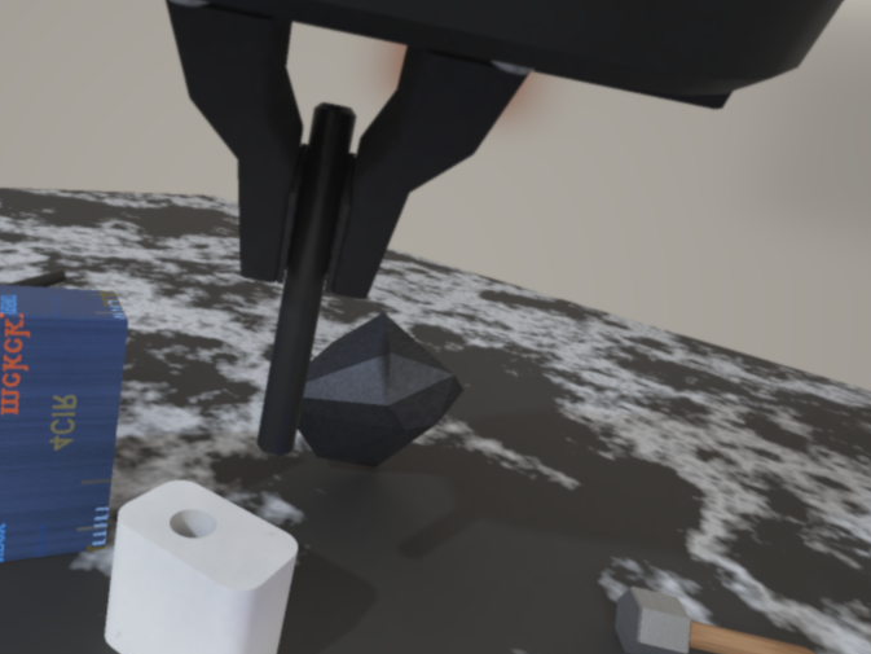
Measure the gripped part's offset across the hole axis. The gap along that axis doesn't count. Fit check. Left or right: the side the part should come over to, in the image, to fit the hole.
Left
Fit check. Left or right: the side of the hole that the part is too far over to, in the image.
Right
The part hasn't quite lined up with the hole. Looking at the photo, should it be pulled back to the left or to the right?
It should be pulled back to the left.
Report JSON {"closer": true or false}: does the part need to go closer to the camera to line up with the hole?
{"closer": false}
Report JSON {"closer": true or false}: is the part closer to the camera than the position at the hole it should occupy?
{"closer": true}
